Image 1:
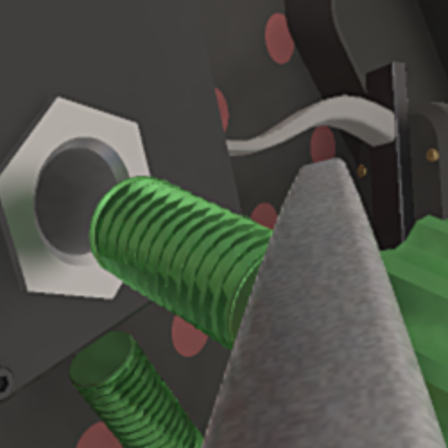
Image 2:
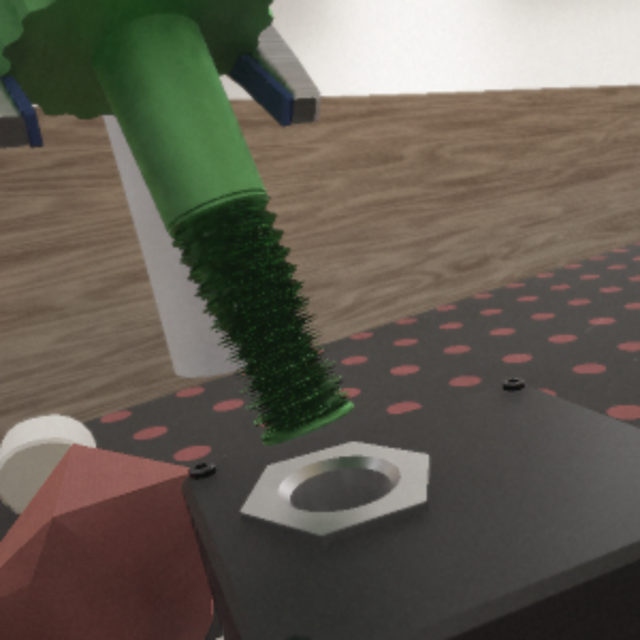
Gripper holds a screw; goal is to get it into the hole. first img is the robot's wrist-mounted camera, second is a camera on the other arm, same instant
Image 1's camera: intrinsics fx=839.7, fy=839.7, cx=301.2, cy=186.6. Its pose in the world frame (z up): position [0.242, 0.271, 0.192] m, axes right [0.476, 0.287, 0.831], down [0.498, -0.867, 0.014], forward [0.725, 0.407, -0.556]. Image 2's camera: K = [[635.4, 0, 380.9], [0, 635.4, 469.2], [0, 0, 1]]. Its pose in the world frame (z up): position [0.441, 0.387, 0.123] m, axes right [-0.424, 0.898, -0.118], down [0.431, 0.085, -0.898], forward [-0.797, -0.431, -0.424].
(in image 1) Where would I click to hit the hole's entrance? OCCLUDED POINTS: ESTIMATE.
(86, 201)
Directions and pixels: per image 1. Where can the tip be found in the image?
(134, 224)
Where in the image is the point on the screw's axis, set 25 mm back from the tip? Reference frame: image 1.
(214, 268)
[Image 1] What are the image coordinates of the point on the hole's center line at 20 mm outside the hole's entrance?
(162, 204)
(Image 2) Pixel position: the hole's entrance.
(339, 481)
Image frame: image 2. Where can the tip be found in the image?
(309, 426)
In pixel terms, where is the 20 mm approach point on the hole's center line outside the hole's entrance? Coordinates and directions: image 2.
(324, 388)
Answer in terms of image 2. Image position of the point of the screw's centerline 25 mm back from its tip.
(257, 304)
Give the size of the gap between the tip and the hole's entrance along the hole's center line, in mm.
12.8
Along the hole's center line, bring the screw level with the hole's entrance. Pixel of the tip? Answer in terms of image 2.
(320, 484)
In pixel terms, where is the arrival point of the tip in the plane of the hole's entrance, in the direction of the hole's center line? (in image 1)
(86, 222)
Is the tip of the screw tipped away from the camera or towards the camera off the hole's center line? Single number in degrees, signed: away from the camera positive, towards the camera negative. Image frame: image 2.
-14
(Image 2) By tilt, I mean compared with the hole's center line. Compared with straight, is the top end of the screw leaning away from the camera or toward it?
Away
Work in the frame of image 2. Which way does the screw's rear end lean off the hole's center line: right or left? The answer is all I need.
left
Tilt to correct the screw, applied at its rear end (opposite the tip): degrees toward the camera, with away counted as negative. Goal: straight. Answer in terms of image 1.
-12°
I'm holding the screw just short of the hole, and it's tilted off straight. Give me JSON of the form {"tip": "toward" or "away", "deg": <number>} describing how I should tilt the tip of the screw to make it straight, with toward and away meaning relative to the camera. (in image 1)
{"tip": "toward", "deg": 12}
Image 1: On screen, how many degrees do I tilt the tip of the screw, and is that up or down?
15°, down
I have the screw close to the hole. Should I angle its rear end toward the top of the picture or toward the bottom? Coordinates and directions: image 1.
Top
